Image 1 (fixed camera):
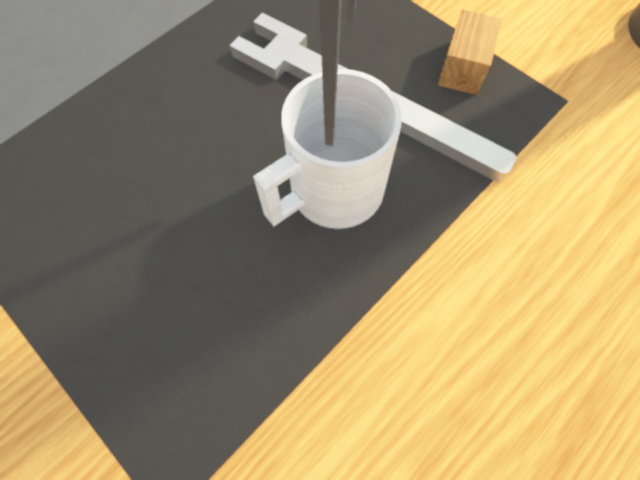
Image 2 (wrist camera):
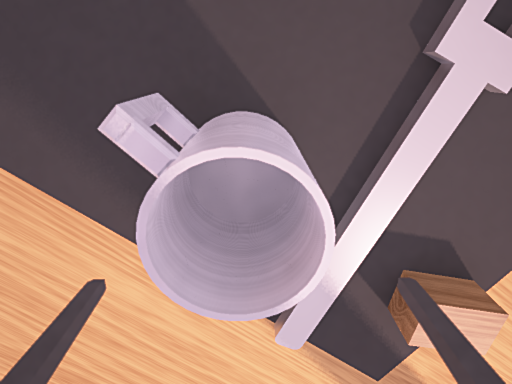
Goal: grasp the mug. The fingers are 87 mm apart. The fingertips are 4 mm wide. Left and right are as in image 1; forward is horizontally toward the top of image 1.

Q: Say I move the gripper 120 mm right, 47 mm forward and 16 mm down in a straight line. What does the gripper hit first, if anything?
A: Nothing
